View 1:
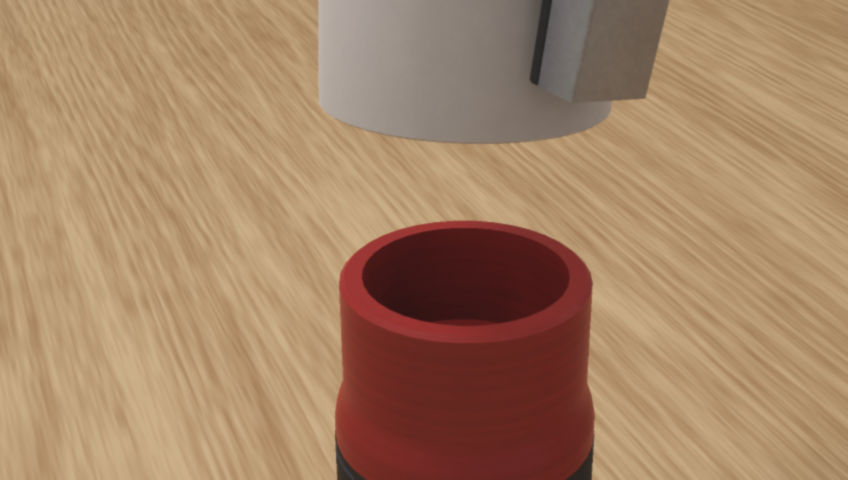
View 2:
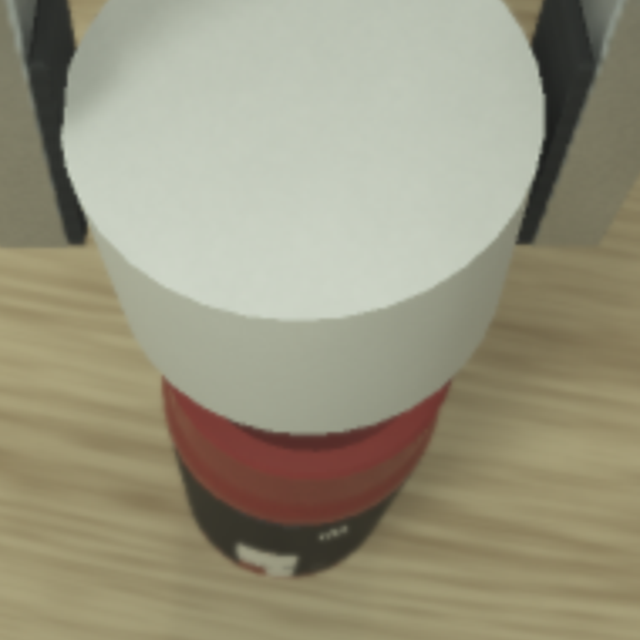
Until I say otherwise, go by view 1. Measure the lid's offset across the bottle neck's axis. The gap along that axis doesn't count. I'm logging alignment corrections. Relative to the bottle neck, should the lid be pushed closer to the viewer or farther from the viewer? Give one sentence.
It should be pushed closer to the viewer.
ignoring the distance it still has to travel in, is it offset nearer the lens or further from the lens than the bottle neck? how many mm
further from the lens, 2 mm
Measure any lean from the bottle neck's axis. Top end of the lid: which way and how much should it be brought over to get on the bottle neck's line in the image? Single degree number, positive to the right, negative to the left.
-2°
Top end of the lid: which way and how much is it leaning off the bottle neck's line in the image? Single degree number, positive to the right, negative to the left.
2°
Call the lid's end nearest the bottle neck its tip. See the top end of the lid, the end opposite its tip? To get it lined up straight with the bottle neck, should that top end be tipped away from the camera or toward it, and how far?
Toward the camera, 6 degrees.
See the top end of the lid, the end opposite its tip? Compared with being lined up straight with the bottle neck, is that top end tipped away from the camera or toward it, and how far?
Away from the camera, 6 degrees.
